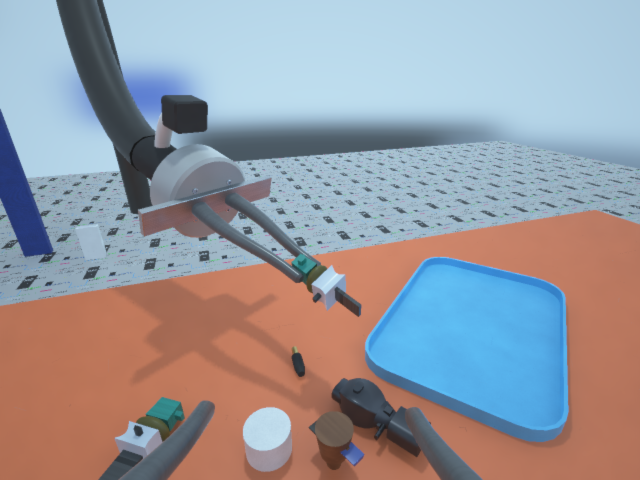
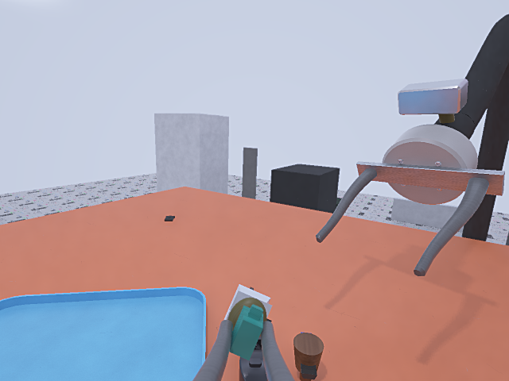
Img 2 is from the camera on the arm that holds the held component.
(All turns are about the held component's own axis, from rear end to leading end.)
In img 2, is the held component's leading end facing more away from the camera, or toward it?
Away

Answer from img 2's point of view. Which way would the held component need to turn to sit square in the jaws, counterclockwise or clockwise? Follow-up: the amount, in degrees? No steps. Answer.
Counterclockwise, 21°
